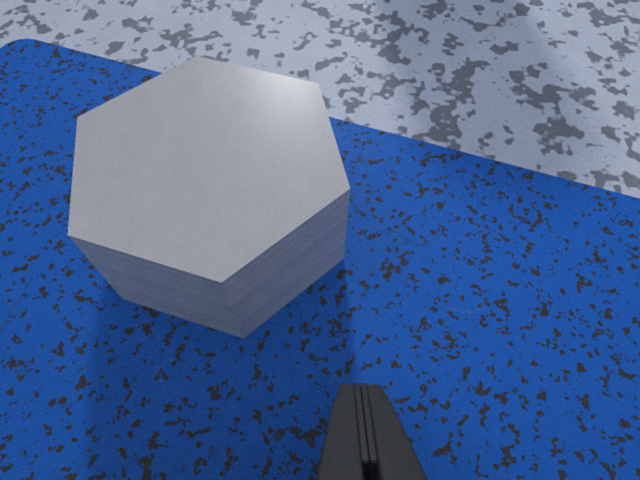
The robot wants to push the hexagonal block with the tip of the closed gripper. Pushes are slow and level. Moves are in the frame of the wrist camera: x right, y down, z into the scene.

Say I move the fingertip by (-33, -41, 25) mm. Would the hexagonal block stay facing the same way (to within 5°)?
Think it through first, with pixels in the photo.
The push goes from (359, 396) to (241, 232).
In the photo, it goes mostly up.
The center of mass is at (219, 192). Projected to the push's height, it's at (223, 208).
The push's line passes through the center of mass.
Pushing up, through the center of mass, slides it with almost no turn.
Answer: Yes.
